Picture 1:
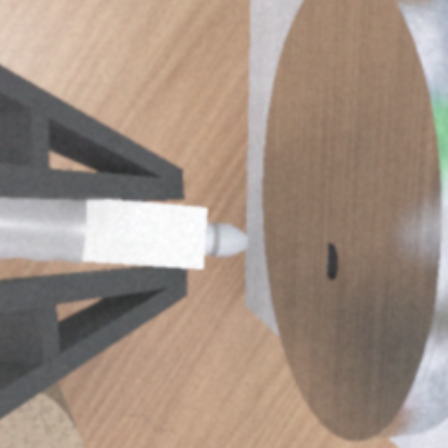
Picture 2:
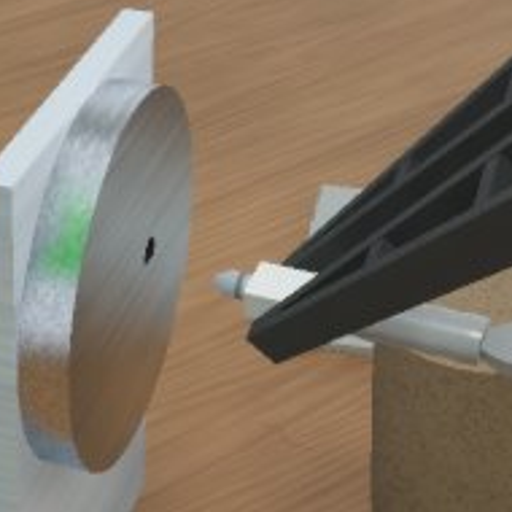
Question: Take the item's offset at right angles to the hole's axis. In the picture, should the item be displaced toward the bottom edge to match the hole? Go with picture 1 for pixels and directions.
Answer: Yes

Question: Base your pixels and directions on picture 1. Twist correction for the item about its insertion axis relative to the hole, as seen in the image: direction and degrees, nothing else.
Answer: clockwise 11°

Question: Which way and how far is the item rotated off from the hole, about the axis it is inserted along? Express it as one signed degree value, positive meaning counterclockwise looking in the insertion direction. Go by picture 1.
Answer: +11°

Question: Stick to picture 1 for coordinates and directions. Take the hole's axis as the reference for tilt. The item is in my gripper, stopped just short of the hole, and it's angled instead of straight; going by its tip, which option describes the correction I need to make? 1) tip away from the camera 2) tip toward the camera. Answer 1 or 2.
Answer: 2

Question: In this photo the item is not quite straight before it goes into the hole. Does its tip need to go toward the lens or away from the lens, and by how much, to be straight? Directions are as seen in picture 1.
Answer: Toward the lens, 3°

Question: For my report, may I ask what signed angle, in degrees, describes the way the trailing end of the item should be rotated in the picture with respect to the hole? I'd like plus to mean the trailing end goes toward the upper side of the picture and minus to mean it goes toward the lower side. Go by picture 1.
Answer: -6°

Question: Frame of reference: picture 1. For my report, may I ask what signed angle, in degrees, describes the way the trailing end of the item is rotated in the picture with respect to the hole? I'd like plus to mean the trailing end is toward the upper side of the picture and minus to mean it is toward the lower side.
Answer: +6°
